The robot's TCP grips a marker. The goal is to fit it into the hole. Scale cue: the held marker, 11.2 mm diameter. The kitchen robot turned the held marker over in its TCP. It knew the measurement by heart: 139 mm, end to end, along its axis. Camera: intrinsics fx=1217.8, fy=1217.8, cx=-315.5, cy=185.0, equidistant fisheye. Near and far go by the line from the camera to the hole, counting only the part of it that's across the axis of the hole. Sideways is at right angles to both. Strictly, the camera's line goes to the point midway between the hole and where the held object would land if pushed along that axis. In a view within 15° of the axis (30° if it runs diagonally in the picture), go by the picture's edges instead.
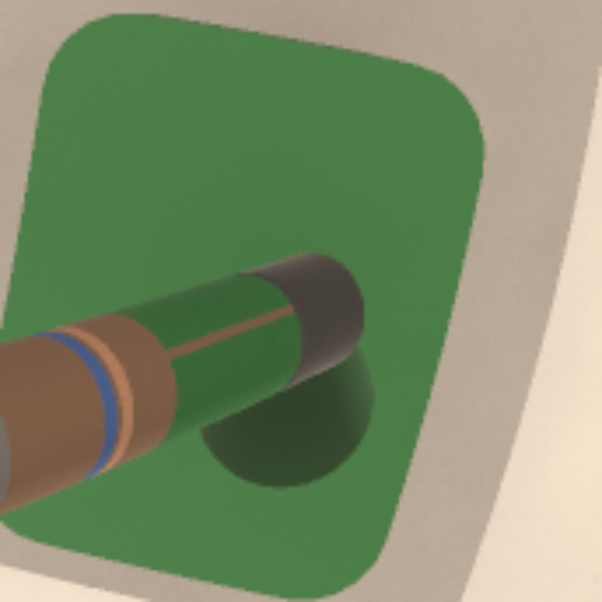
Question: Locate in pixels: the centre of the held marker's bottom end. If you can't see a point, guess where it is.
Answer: (318, 308)

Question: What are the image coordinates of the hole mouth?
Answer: (285, 401)

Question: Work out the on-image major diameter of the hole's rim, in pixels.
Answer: 182

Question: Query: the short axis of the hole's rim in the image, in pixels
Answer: 172

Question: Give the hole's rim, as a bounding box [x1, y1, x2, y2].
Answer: [195, 311, 373, 487]

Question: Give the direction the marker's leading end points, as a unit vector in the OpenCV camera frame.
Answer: [0.84, -0.10, 0.54]

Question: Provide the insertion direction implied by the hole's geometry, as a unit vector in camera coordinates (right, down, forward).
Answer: [0.41, -0.13, 0.90]

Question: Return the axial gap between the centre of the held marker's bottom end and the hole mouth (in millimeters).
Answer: 6.4

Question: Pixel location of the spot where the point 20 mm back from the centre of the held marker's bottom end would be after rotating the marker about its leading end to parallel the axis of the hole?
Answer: (338, 366)

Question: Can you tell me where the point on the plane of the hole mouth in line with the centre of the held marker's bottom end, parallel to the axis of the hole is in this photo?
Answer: (313, 294)

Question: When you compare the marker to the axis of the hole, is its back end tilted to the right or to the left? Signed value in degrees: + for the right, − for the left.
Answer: -30.8

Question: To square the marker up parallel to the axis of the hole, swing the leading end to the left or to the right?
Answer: left

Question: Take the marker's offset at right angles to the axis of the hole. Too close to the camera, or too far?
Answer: Too close.

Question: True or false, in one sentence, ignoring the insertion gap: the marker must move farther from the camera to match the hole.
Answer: True, it must move farther from the camera.
